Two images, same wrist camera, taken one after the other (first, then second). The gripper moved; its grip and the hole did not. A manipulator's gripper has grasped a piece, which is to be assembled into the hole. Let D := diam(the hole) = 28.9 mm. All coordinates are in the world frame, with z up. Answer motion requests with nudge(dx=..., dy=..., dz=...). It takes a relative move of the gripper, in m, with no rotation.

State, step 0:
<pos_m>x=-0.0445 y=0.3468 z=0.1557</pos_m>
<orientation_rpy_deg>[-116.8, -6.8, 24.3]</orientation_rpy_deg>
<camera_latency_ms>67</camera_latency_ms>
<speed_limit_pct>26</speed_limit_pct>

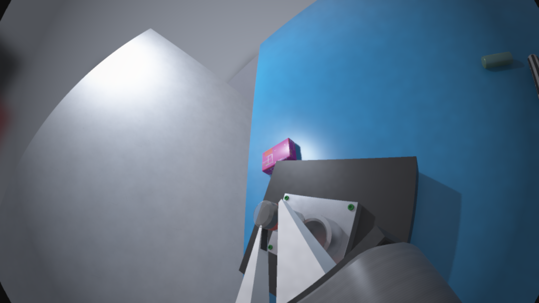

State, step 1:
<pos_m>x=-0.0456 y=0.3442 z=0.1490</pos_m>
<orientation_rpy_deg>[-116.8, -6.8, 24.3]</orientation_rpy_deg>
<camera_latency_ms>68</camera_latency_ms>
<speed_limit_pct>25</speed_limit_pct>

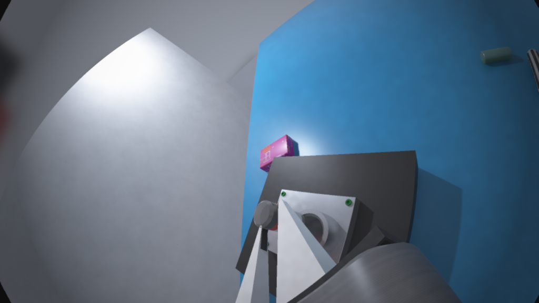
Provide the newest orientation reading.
[-116.8, -6.8, 24.3]

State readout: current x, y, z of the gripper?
x=-0.0456 y=0.3442 z=0.1490

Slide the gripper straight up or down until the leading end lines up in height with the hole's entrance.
nudge(dx=0.0000, dy=0.0000, dz=-0.0024)
